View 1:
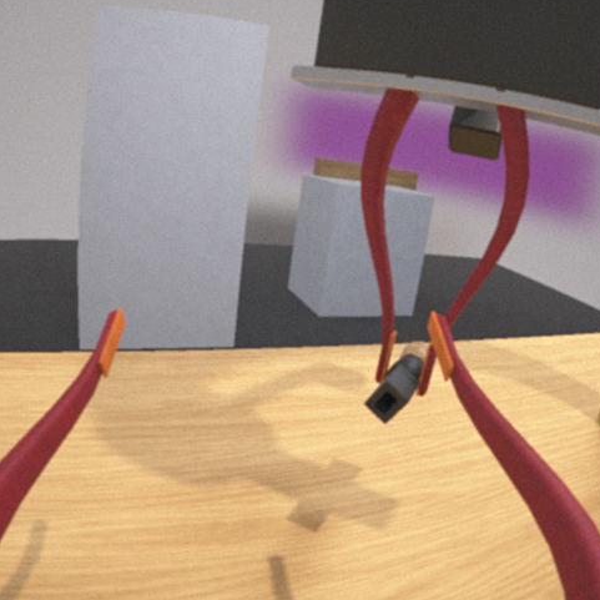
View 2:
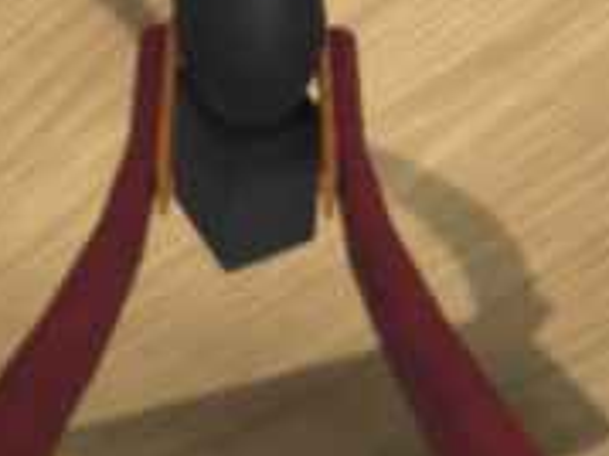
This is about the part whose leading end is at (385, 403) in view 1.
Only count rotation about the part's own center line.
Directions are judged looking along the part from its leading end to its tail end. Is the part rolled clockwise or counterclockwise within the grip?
Clockwise

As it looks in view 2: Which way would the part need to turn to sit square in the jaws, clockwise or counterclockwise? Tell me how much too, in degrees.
Clockwise, 29 degrees
